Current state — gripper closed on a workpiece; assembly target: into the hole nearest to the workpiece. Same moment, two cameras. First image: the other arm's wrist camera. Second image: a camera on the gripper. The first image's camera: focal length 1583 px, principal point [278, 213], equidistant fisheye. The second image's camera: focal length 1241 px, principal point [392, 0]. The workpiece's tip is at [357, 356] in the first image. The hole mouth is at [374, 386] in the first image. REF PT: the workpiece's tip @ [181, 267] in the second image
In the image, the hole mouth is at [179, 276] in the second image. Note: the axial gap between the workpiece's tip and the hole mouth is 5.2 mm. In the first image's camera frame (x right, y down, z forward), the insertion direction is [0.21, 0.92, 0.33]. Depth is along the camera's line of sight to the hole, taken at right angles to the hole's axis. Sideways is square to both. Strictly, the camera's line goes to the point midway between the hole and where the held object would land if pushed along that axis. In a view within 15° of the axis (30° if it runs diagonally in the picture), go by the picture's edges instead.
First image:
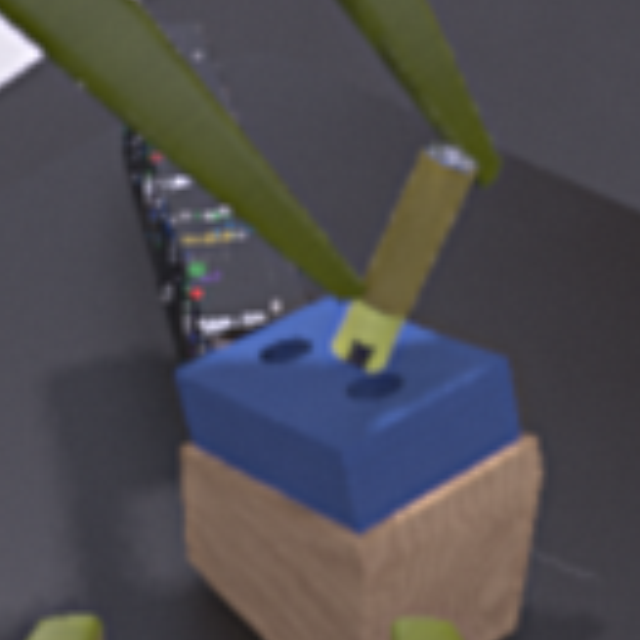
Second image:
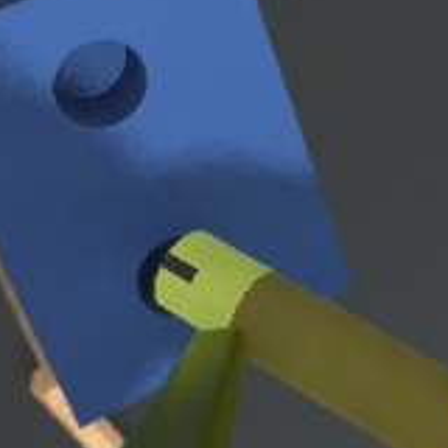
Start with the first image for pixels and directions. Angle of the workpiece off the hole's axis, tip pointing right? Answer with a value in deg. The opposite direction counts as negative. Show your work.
Tip at [357, 356]
30 mm back along its center line: [420, 222]
If it were straight, that would be at [326, 213]
The difference has a component of 90.6 px right
At about 5.43 px/mm, that's 90.6 / 5.43 = 16.7 mm
Its tail end leans asin(16.7 / 30) = 34° that way, so its tip points left
Answer: -34
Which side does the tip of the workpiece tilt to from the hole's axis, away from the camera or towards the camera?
Away
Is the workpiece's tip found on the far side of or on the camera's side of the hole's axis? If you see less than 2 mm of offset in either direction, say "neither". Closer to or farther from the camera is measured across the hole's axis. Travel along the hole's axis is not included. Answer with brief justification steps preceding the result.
The first image: tip at [357, 356], hole at [374, 386]
The second image: tip at [181, 267], hole at [179, 276]
Let g be the gap along the axis, d the offset away from the first image's camera, and s the offset to the right in the first image
s ≈ -2.1 mm
In the first image it looks 6.3 mm out along the axis: 0.9 g + 0.45 d = 6.3
In the second image it looks -0.8 mm out along the axis: 0.53 g - 0.65 d + 0.55 s = -0.8
Solving: g = 5.2 mm, d = 3.7 mm
Answer: Far side
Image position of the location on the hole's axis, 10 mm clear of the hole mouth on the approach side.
[364, 340]
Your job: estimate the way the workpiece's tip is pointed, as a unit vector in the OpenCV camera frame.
[-0.37, 0.87, 0.33]
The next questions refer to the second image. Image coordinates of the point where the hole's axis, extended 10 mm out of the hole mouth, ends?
[201, 312]
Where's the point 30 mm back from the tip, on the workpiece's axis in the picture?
[375, 381]
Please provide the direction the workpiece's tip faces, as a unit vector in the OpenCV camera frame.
[-0.82, -0.34, 0.46]
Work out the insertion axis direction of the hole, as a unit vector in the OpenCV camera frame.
[-0.42, -0.26, 0.87]
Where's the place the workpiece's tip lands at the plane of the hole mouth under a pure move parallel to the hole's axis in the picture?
[170, 249]
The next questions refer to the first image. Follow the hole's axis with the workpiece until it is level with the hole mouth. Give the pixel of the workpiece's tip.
[362, 380]
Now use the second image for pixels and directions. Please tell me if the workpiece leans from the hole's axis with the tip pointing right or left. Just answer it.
Left
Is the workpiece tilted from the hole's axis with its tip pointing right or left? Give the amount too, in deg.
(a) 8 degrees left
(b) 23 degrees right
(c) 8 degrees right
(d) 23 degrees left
d
